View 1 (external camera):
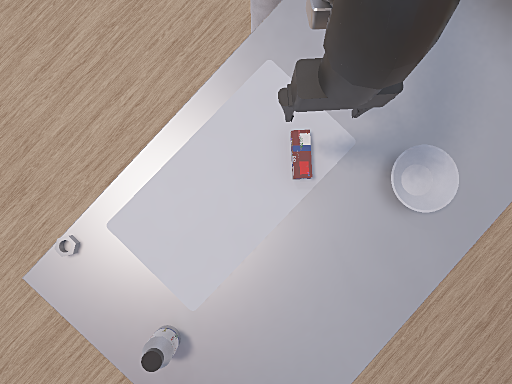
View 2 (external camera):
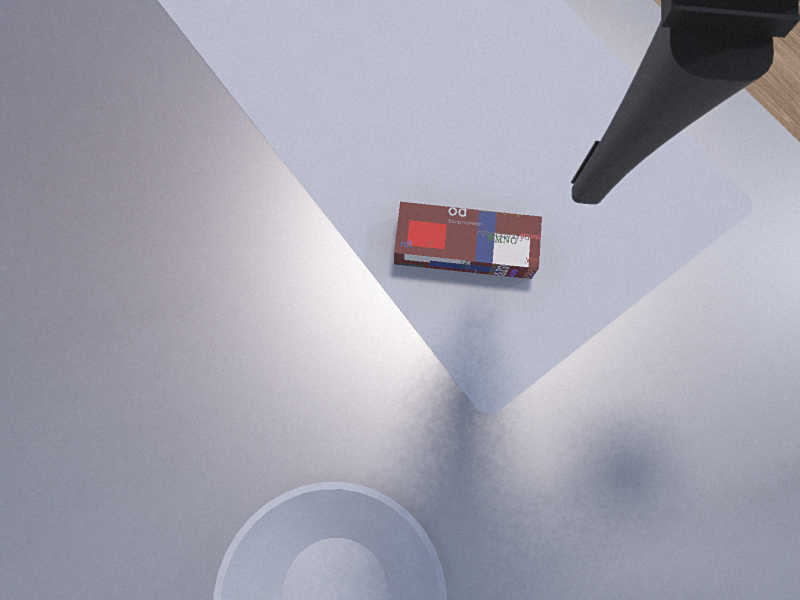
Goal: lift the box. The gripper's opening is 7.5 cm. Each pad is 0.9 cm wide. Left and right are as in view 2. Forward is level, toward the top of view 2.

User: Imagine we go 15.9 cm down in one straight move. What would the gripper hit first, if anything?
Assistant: Nothing
